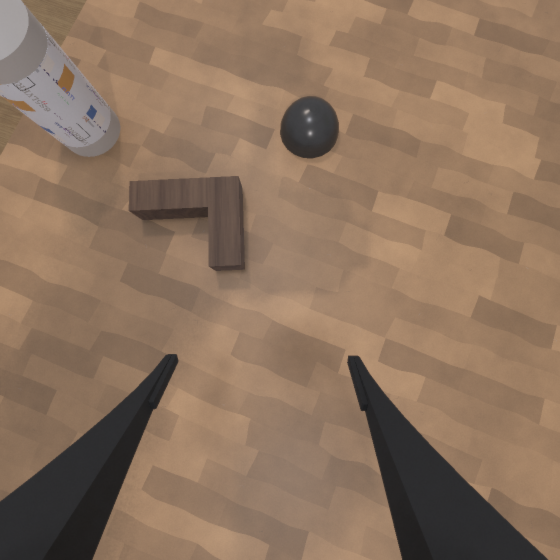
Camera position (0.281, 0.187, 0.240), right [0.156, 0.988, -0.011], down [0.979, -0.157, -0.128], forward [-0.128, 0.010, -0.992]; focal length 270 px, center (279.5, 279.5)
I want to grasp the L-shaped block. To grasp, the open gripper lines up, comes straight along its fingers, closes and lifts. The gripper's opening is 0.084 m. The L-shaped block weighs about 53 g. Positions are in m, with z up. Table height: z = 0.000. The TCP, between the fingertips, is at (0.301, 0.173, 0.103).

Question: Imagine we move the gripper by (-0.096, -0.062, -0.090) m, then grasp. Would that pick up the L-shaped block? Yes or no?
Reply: No

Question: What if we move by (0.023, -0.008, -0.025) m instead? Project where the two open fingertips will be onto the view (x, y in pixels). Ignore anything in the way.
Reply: (184, 393) and (330, 395)

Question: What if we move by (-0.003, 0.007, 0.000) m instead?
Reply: (190, 348) and (359, 349)

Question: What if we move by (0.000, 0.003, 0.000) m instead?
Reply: (184, 356) and (353, 357)

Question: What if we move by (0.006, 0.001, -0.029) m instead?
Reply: (198, 359) and (338, 360)
